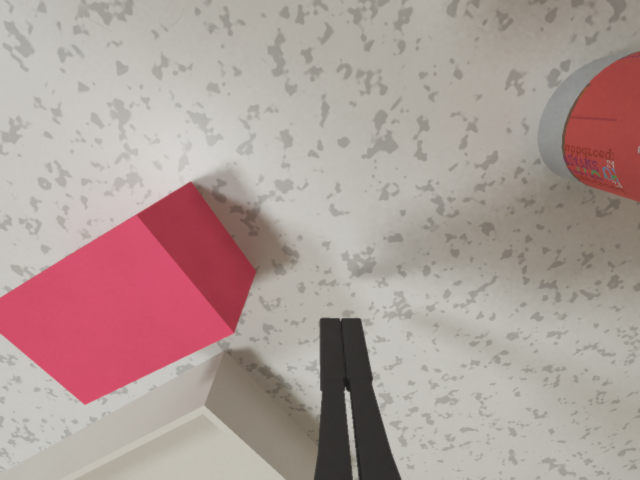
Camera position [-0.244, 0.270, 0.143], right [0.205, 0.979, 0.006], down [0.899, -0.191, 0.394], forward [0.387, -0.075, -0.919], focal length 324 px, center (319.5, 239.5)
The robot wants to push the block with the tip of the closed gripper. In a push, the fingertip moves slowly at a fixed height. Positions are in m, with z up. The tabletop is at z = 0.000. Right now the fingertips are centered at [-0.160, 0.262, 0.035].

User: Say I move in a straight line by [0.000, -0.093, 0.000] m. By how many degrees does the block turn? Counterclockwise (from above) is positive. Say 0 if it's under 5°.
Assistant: -12
